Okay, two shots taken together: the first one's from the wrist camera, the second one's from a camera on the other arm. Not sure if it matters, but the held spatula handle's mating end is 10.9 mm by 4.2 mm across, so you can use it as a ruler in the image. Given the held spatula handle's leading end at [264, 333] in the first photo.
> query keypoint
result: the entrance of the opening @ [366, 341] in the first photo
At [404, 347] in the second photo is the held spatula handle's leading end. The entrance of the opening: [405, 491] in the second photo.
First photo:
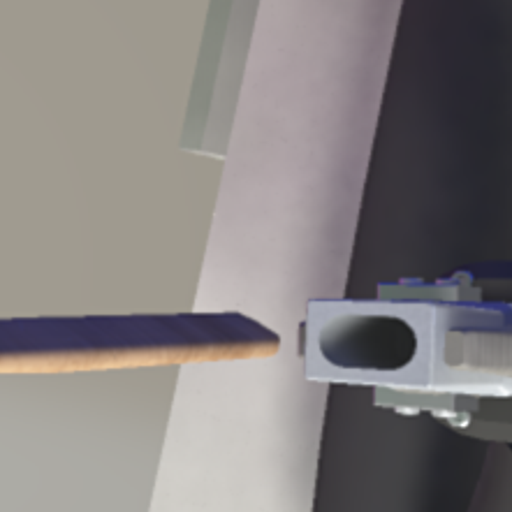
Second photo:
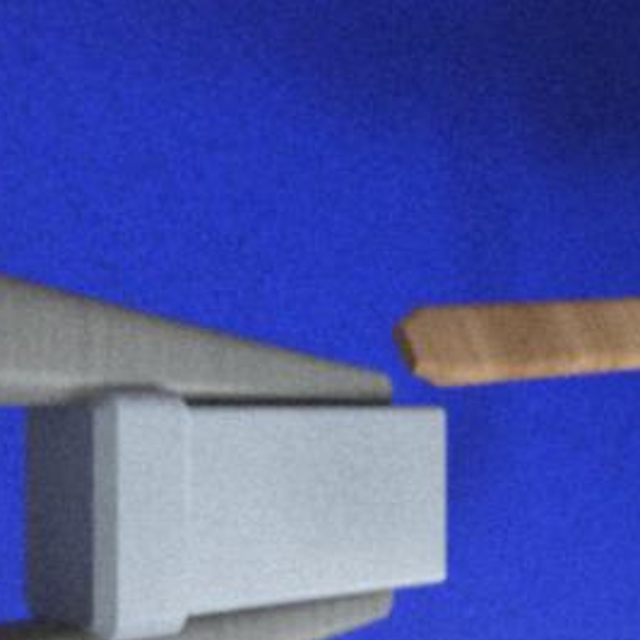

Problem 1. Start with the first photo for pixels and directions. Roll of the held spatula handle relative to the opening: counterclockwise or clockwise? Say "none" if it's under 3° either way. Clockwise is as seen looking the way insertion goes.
clockwise
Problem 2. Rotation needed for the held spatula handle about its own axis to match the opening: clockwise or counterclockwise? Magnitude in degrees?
29° counterclockwise
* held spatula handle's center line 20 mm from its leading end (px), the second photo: [519, 340]
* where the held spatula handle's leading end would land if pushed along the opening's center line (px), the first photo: [264, 333]
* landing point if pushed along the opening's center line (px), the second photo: [402, 347]
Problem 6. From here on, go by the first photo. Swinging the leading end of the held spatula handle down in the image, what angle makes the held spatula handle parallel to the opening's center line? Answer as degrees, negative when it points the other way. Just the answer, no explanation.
3
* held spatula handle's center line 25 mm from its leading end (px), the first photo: [183, 337]
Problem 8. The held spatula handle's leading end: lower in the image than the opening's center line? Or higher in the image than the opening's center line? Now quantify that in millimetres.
0.4 mm higher
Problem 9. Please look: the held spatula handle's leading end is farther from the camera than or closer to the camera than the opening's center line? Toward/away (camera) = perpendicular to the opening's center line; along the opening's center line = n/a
farther
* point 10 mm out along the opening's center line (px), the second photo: [462, 487]
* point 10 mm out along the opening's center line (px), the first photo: [342, 340]
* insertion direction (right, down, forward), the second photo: [-0.76, 0.00, -0.65]
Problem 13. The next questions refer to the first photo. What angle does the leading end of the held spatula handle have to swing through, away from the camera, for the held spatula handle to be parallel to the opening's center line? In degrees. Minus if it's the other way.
4
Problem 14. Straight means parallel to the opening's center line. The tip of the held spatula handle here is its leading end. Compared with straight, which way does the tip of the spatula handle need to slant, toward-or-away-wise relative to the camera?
Away from the camera
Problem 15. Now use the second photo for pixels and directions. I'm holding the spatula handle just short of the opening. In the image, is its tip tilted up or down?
Down
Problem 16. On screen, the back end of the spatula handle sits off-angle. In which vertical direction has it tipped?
Up
